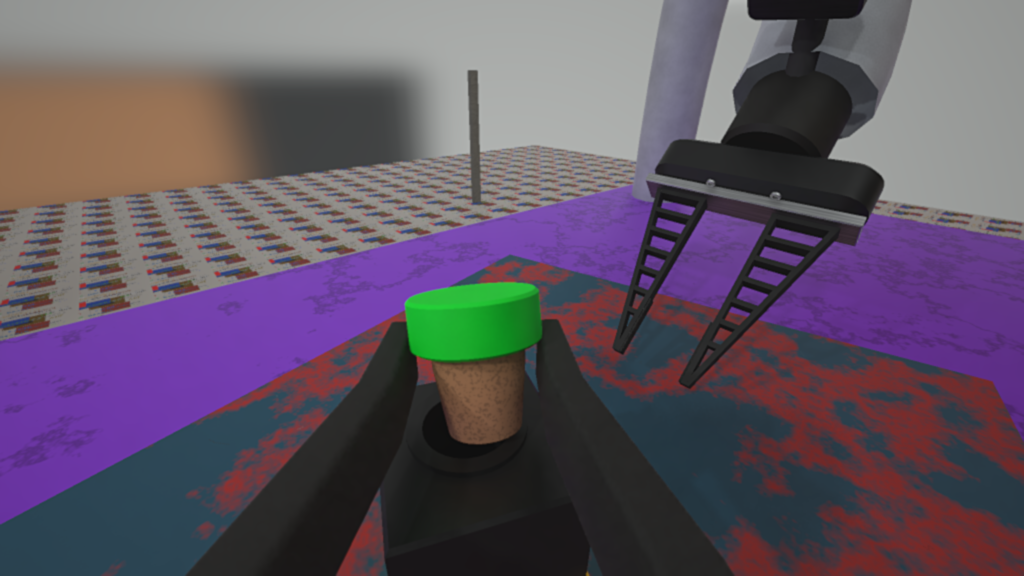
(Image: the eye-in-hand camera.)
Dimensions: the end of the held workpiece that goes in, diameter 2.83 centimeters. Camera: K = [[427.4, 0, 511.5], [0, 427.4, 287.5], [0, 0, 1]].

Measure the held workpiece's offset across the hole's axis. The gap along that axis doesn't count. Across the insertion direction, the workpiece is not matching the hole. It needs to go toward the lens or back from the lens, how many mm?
Back from the lens, 5.7 mm.

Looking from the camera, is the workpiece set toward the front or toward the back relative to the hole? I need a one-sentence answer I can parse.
It is set toward the front.

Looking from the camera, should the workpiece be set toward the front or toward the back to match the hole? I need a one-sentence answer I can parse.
It should be set toward the back.

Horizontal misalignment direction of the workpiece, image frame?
right

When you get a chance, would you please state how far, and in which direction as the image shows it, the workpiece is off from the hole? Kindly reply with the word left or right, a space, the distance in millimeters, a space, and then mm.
right 5.8 mm

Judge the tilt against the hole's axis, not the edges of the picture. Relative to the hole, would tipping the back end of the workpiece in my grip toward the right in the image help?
Yes

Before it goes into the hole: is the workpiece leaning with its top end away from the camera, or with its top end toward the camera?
away

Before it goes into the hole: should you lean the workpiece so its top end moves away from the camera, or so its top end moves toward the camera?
toward

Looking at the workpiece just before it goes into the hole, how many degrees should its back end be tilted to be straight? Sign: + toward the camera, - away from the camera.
+19°
